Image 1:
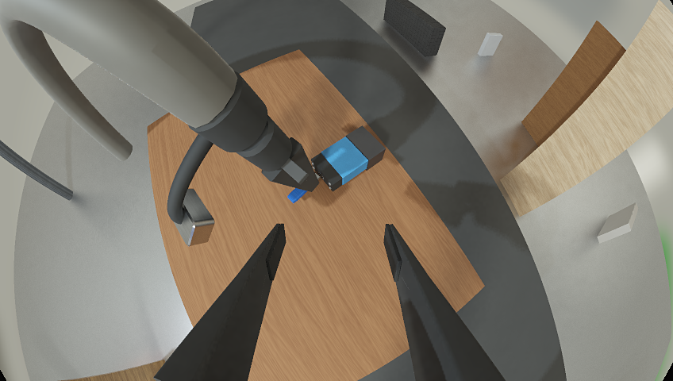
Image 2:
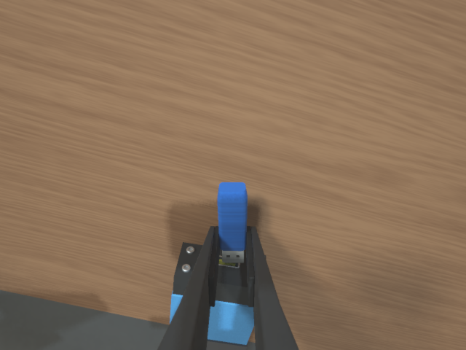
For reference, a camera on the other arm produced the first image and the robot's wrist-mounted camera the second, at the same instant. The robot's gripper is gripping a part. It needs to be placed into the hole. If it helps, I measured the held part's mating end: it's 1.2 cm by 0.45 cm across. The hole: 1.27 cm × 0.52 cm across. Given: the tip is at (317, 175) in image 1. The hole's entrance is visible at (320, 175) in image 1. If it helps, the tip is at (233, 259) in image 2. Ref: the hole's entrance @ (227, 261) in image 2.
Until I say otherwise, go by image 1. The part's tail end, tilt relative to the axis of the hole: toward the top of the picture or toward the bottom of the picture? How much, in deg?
8.5 degrees down
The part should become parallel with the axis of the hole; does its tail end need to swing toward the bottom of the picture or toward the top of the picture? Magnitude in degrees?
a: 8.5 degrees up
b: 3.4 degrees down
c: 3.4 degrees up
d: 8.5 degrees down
a
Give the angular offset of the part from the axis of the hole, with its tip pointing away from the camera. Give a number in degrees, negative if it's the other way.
4.4
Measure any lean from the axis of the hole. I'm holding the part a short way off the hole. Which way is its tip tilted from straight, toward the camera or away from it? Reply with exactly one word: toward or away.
away
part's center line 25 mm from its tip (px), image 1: (304, 186)
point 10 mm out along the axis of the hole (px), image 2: (230, 250)
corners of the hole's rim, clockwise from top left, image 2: (217, 256), (238, 259), (238, 267), (216, 263)
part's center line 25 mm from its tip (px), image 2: (232, 228)
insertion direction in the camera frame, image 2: [-0.16, 0.79, 0.59]
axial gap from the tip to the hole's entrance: 4.2 mm
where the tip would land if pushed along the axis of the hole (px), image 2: (231, 264)
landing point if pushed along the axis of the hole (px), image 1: (319, 173)
